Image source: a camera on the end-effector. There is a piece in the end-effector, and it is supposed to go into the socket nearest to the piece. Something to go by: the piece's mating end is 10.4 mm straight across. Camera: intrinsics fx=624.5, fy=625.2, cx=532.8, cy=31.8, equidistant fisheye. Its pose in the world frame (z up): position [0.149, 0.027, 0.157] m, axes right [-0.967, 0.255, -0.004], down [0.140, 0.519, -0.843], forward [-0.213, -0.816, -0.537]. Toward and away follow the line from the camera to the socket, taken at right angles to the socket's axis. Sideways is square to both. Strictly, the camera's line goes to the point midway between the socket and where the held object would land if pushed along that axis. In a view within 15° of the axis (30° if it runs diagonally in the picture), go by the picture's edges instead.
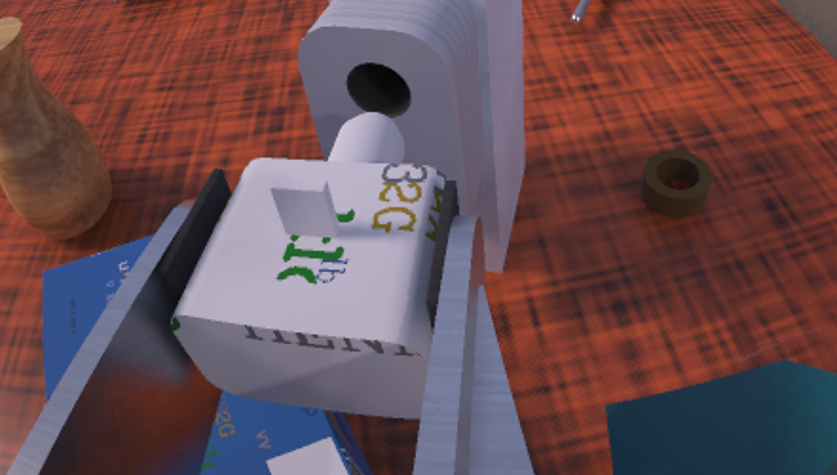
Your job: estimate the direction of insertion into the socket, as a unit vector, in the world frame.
[-0.39, -0.92, 0.00]
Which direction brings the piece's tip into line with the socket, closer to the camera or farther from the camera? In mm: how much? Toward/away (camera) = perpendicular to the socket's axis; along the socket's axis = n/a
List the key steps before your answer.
Tip at (375,130), socket at (378,91)
Gap along the axis ≈ 9.6 mm
Pushed straight in, it lands at (394,92)
Its miss has a component of 6.2 px closer to the camera
Scale that way ≈ 4.34 px/mm
Offset = 6.2 / 4.34 = 1.4 mm
Answer: 1.4 mm farther
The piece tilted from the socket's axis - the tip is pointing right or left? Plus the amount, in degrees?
5 deg left
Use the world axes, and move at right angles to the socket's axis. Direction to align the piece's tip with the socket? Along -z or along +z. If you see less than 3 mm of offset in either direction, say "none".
none
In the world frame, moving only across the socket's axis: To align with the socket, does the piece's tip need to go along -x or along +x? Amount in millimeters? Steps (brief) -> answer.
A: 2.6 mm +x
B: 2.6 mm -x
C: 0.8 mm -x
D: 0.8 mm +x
Move right ≈ -2.5 mm, along [-0.80, 0.34, -0.49]
Move farther from the camera ≈ 1.4 mm, along [0.45, -0.19, -0.87]
x: -2.5 × -0.8 + 1.4 × 0.45 = 2.6 mm
Answer: A
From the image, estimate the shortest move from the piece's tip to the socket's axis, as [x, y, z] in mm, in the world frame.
[2.7, -1.1, 0.0]
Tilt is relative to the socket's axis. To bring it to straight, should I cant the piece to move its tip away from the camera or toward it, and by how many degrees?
Tip toward the camera, 7°
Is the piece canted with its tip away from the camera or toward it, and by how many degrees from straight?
Tip away from the camera, 7°
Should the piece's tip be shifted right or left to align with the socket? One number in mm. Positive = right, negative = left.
-2.5
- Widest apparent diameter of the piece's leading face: 46 px
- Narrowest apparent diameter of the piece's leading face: 35 px
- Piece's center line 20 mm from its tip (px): (345,224)
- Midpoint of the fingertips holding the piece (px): (344,237)
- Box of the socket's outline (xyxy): [349, 64, 408, 116]
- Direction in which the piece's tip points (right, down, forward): [0.00, -0.48, 0.87]
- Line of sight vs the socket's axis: 44 deg
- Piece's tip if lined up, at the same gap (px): (358,128)
